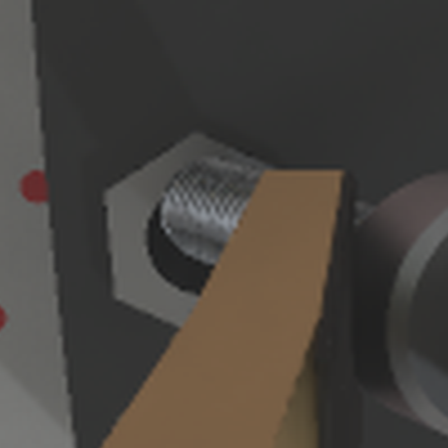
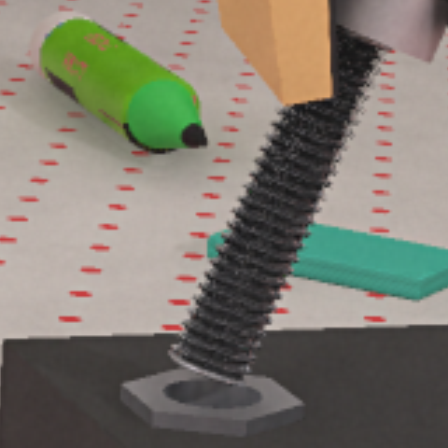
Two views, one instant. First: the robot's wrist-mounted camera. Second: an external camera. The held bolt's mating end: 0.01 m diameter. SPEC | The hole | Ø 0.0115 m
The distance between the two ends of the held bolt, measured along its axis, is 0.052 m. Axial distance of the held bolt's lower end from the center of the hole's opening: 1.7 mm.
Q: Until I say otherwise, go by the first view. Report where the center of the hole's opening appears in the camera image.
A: [205, 238]
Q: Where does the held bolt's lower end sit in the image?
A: [206, 207]
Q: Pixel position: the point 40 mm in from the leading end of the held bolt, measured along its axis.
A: [423, 287]
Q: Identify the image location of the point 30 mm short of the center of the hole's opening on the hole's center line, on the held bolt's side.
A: [229, 315]
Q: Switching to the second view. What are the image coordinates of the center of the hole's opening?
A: [212, 393]
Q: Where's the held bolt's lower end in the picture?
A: [205, 371]
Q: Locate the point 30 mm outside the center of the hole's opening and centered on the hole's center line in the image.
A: [233, 142]
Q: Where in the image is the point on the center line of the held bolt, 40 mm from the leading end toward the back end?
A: [343, 59]
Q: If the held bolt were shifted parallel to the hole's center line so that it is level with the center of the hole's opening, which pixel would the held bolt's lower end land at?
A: [204, 385]
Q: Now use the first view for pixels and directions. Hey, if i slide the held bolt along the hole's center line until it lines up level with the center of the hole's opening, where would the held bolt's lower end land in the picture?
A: [205, 203]
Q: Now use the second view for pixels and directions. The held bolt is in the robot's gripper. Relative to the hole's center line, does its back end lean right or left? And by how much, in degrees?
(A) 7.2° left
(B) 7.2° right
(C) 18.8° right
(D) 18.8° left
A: C
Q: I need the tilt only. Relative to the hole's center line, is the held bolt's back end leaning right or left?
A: Right
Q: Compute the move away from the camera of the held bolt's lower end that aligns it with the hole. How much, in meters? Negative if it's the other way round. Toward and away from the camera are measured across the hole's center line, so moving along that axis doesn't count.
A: -0.003
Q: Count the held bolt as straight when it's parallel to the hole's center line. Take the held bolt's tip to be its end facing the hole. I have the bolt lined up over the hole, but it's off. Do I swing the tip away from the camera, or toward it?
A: Away from the camera.
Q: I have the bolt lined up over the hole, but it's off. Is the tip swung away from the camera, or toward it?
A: Toward the camera.
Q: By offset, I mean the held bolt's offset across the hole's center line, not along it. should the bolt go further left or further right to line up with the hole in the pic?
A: further right
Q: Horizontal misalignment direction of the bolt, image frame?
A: left
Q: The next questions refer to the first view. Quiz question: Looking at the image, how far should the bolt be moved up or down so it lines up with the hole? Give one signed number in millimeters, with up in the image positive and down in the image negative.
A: -4 mm
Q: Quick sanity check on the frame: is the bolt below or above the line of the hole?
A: Above
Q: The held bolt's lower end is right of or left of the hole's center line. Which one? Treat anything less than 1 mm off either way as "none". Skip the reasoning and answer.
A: none
